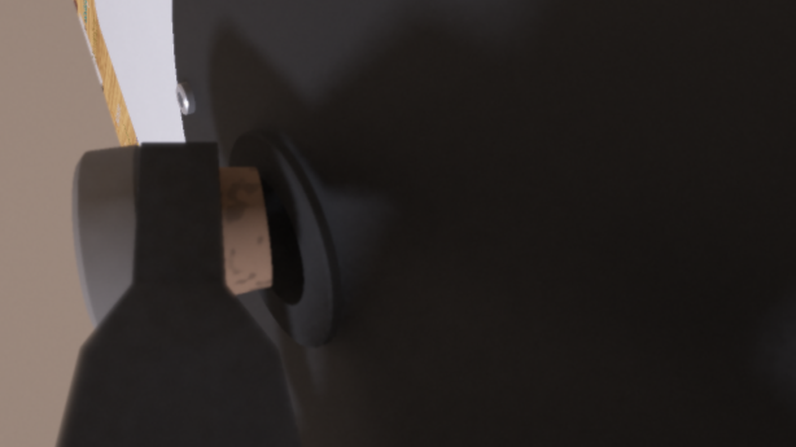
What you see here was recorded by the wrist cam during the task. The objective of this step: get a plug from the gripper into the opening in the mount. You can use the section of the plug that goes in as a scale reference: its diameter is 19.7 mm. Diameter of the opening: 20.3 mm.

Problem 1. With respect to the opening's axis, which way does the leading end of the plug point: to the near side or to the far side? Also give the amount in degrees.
Near side, 14°

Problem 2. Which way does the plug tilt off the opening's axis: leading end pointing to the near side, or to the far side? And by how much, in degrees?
Near side, 14°

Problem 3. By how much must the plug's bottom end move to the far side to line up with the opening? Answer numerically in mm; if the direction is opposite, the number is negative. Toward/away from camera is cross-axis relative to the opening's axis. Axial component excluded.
6

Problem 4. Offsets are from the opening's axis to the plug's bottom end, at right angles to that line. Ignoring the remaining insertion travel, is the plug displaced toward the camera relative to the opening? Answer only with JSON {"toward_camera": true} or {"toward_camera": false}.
{"toward_camera": true}

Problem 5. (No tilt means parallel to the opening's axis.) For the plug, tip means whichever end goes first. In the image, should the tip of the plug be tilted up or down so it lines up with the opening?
up

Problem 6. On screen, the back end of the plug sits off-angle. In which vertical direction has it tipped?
Up
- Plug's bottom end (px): (262, 226)
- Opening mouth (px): (271, 241)
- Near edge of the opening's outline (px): (295, 234)
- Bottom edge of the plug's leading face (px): (270, 286)
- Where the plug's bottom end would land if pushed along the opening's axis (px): (279, 221)
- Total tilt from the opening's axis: 18°
